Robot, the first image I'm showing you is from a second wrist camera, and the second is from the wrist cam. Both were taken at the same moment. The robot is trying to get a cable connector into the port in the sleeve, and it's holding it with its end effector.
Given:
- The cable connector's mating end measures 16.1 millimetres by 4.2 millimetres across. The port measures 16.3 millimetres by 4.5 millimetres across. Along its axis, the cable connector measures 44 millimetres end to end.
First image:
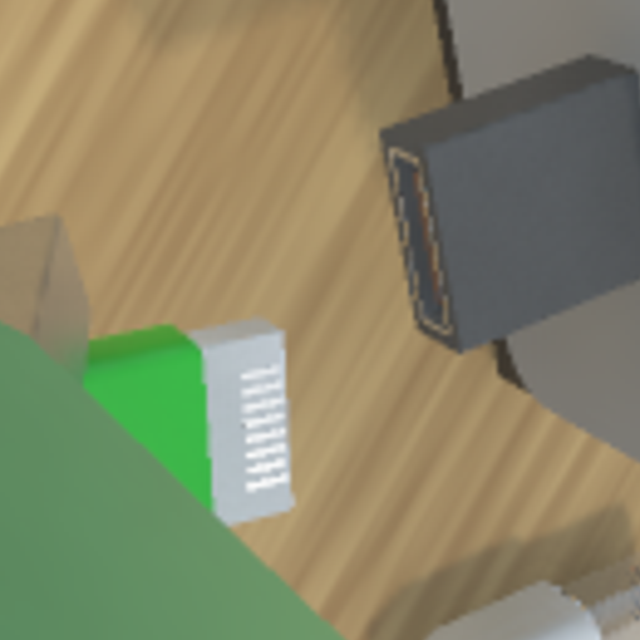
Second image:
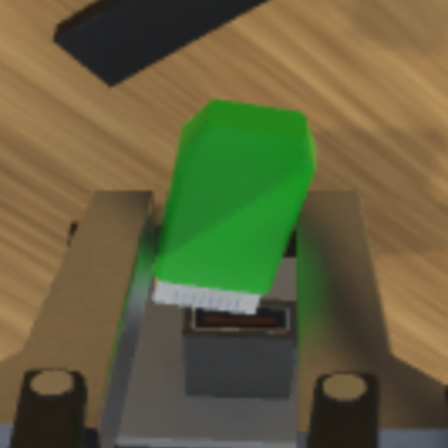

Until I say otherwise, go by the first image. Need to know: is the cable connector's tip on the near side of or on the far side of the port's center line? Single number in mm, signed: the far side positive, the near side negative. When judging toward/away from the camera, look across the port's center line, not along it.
-5.7
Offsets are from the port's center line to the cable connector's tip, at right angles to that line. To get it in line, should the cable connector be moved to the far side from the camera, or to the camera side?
To the far side from the camera, 5.7 mm.
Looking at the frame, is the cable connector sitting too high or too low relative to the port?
Too low
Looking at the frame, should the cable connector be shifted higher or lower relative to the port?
Higher
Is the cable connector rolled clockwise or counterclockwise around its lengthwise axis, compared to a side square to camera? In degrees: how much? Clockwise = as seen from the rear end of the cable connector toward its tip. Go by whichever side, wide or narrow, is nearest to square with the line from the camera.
24.3 deg clockwise
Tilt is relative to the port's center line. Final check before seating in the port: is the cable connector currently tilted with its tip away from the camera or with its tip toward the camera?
It is tilted with its tip 4.0° away from the camera.
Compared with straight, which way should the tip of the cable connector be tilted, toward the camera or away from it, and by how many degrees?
Toward the camera, 4.0°
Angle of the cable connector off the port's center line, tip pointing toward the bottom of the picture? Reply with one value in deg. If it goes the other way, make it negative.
8.4
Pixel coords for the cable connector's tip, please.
(277, 413)
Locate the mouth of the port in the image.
(420, 242)
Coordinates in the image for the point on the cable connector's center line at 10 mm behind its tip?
(167, 439)
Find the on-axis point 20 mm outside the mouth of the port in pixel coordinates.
(221, 319)
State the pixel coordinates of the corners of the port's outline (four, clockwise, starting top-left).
(392, 151), (417, 162), (448, 331), (423, 317)
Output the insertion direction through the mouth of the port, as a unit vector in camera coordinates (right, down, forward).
[0.89, -0.33, 0.32]
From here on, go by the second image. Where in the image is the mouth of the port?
(240, 318)
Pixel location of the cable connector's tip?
(204, 297)
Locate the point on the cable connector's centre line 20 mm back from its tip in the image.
(226, 224)
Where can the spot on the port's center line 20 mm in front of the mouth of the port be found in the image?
(242, 253)
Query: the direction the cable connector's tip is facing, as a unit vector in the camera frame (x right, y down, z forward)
[-0.22, 0.66, 0.72]
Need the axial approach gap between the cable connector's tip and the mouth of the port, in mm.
20.4
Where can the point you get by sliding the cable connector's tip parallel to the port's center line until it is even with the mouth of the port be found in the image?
(205, 361)
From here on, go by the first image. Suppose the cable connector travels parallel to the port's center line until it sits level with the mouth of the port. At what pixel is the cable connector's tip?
(484, 329)
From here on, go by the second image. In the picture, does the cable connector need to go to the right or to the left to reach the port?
It needs to go to the right.
